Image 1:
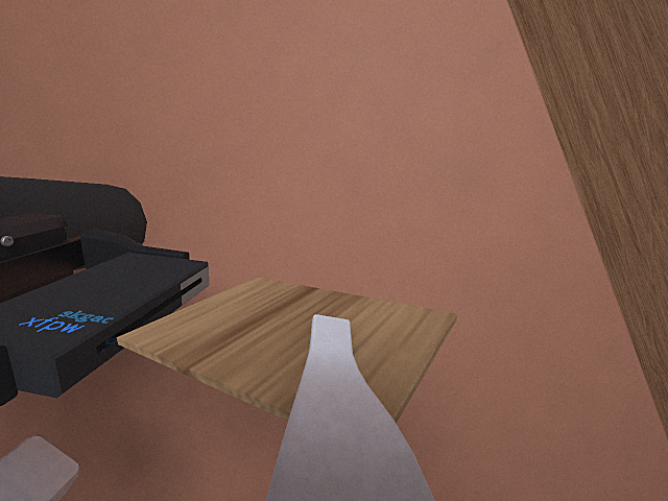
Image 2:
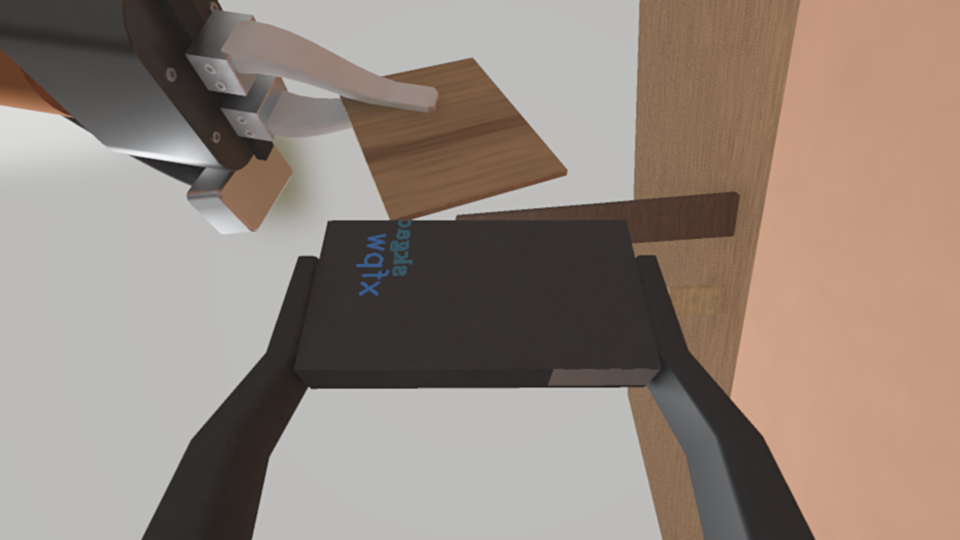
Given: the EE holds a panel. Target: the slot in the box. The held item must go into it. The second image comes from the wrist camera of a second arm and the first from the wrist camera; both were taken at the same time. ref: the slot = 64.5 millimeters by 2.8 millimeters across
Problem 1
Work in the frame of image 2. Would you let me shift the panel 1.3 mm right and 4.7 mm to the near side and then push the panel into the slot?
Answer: Not yet. Swing the panel's tail end 21.8° right and 6.1° to the near side, pivoting on its leading end. Then make that move, and push it straight in.
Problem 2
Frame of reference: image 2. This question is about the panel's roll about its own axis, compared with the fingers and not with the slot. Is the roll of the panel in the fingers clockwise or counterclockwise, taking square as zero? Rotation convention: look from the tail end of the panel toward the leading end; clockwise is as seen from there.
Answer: counterclockwise
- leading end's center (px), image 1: x=200, y=304
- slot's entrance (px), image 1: x=160, y=307
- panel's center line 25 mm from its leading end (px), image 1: x=245, y=316
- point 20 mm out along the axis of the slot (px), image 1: x=205, y=313
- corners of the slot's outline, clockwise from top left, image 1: x=96, y=346, x=201, y=276, x=201, y=282, x=97, y=354
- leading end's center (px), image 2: x=483, y=196
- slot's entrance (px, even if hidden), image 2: x=488, y=232
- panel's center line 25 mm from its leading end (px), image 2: x=457, y=155
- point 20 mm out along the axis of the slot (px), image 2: x=487, y=184
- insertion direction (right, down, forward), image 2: [0.01, 0.83, -0.55]
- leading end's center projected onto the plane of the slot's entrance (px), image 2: x=484, y=241
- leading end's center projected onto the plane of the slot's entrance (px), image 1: x=157, y=298
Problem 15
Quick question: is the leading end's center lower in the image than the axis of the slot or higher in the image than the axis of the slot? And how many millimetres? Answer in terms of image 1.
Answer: 3.5 mm higher
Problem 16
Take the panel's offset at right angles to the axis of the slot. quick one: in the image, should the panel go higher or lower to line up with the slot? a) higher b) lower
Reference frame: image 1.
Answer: b
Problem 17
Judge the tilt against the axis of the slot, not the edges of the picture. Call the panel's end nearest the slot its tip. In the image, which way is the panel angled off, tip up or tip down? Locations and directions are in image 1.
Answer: Tip up
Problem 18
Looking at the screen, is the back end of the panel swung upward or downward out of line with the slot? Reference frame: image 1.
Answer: downward
